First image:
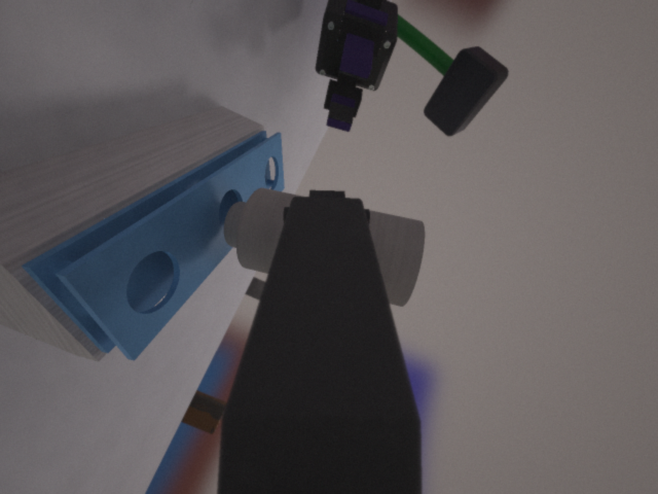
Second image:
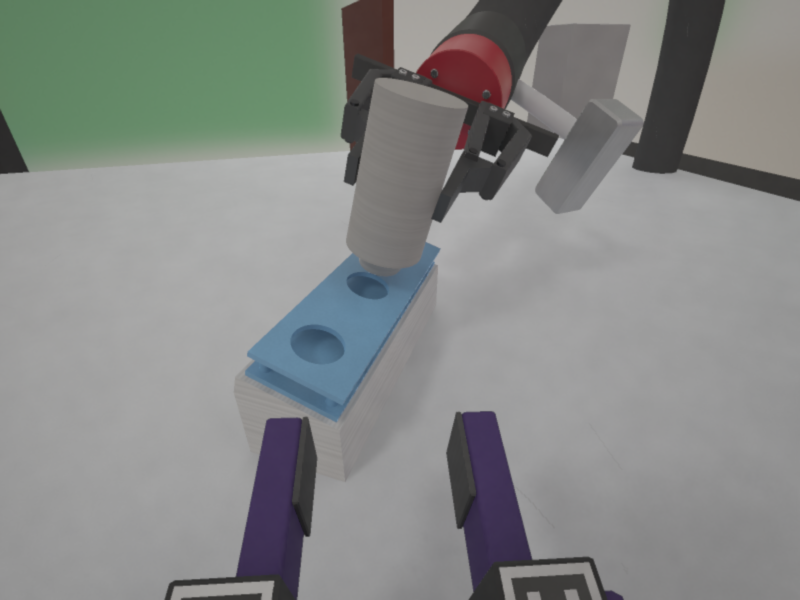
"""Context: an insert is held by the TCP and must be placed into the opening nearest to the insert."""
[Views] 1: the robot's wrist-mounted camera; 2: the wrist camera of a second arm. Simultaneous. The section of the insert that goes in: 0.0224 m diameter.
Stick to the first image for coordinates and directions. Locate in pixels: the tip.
(236, 224)
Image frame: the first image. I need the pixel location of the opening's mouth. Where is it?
(231, 211)
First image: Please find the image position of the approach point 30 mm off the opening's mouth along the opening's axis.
(286, 220)
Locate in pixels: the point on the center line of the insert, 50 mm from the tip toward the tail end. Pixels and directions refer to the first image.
(336, 246)
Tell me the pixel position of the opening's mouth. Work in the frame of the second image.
(368, 285)
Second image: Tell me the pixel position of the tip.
(379, 264)
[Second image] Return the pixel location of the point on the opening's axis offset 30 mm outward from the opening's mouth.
(383, 235)
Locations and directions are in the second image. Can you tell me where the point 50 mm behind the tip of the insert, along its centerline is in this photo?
(402, 172)
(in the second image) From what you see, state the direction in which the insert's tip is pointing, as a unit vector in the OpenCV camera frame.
[-0.23, 0.78, 0.58]
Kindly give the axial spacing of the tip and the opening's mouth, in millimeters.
7.9 mm
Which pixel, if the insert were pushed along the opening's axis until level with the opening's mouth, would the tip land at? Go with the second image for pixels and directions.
(375, 276)
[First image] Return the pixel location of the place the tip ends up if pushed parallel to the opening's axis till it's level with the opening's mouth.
(221, 221)
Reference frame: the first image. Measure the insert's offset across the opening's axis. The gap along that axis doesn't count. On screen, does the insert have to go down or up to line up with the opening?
Up
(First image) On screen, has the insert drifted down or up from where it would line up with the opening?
Down
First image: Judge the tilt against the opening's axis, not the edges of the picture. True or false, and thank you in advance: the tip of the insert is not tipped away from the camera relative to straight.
True
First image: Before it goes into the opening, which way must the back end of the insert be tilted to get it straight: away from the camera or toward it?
The back end must be tilted 2° toward the camera.
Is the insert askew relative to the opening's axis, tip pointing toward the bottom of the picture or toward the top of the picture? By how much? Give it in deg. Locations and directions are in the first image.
Up, 3°
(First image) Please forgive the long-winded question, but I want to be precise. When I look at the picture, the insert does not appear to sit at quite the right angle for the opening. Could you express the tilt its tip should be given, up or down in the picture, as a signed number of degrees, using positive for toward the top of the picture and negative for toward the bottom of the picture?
-3°
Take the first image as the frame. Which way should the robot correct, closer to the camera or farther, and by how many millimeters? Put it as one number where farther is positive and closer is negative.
+8.3 mm
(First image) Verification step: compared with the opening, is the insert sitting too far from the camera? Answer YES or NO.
NO
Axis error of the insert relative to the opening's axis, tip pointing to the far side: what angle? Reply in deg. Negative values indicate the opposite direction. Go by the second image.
0
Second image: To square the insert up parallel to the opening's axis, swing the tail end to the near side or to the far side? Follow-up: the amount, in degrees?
0°
